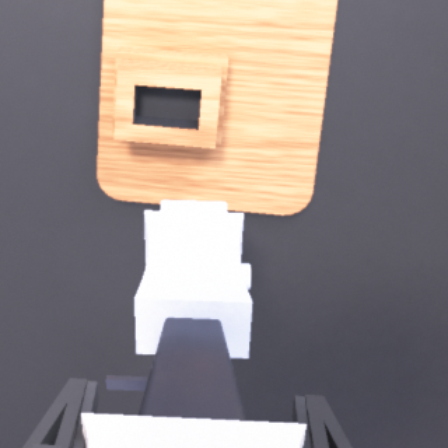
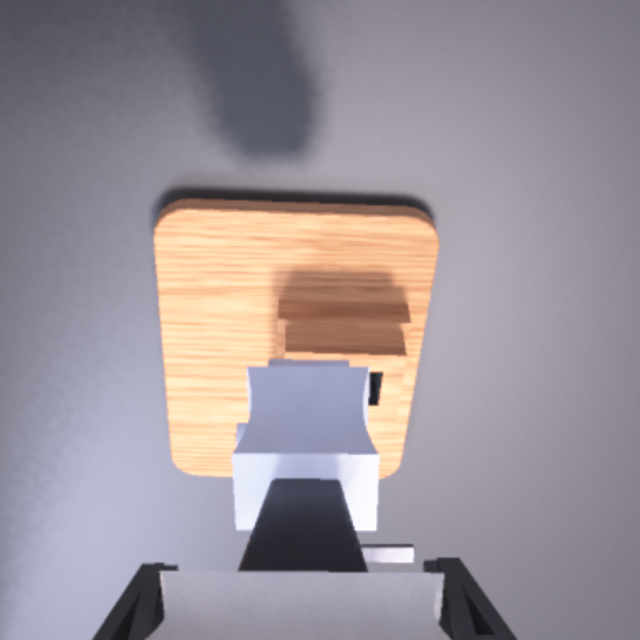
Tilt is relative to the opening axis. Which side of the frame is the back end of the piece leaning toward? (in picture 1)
Right
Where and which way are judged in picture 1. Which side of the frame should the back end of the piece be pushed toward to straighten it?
Left
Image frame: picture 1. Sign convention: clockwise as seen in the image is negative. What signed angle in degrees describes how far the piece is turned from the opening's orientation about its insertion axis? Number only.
3
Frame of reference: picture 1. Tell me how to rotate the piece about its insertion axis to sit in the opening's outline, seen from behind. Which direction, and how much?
Clockwise, 3 degrees
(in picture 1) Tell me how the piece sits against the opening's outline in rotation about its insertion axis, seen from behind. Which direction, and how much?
Counterclockwise, 3 degrees
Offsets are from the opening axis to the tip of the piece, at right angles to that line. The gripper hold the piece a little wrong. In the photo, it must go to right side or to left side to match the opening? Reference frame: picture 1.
Left side
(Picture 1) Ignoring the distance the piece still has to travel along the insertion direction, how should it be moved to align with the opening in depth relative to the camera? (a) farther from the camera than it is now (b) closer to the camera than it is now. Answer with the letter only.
b
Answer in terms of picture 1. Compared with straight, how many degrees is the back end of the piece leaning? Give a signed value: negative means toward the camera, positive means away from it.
+12°
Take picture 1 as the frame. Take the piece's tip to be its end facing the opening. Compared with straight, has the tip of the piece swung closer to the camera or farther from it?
closer
